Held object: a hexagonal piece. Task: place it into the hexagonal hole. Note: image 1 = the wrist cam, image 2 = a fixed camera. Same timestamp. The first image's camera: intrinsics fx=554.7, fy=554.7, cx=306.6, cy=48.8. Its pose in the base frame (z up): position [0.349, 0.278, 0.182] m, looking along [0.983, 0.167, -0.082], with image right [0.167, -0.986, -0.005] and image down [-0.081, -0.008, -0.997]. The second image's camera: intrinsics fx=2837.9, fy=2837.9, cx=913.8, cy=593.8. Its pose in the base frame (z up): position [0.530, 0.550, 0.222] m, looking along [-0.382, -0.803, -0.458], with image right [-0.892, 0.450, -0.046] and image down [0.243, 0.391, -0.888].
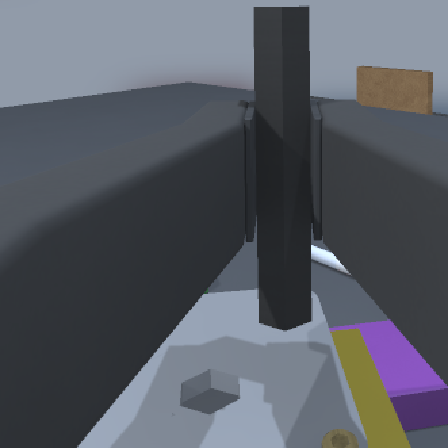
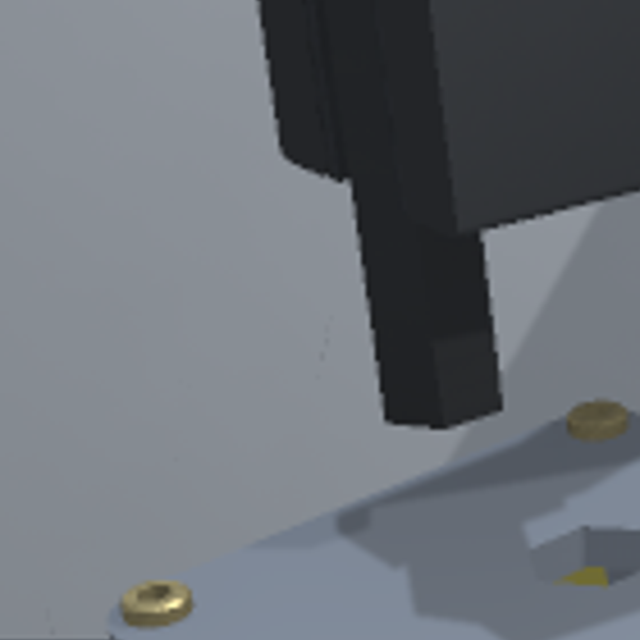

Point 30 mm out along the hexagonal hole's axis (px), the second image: [562, 261]
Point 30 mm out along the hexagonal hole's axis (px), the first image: [207, 250]
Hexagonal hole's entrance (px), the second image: [594, 555]
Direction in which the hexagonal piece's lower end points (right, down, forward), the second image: [0.05, 0.89, 0.46]
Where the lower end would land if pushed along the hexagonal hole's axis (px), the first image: [285, 369]
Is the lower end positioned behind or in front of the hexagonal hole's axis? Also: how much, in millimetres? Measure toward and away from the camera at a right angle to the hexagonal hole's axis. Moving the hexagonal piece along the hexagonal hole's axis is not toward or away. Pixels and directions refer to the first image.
4.6 mm behind
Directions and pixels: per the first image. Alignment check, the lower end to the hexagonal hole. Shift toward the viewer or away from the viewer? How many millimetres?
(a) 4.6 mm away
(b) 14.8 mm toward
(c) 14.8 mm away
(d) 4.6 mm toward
d
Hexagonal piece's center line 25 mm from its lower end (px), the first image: [283, 201]
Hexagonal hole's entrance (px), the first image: [210, 390]
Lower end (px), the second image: [443, 403]
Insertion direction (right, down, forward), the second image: [0.05, 0.89, 0.46]
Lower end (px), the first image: [285, 313]
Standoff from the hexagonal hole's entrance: 12.8 mm
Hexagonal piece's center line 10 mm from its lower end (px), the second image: [430, 307]
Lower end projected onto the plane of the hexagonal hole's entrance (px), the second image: [459, 522]
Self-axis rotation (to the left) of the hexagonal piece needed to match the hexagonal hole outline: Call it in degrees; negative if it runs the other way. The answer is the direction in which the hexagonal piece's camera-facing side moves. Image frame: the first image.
-7
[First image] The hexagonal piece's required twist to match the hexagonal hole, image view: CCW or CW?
CCW
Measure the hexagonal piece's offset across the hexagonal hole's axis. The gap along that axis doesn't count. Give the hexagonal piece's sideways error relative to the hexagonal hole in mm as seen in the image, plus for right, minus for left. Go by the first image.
+16.0 mm
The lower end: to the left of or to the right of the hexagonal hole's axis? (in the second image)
Left
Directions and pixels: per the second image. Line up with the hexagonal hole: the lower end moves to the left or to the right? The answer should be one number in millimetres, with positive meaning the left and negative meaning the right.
-12.6
